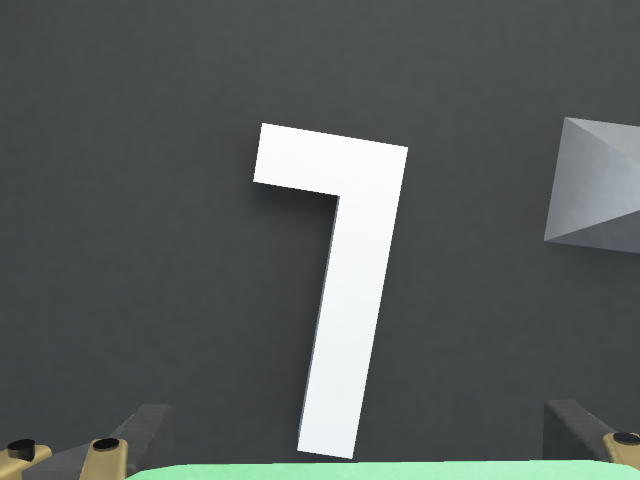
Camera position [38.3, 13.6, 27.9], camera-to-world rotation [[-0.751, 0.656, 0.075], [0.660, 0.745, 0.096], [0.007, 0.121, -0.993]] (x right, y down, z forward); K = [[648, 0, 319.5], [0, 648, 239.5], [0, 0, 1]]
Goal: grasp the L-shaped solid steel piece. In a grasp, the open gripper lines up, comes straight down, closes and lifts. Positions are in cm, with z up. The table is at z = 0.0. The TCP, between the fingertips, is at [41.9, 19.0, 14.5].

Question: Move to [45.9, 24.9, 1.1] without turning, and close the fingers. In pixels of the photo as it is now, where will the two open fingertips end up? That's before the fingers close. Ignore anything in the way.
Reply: [264, 473] and [447, 471]

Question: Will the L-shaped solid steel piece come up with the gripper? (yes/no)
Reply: no
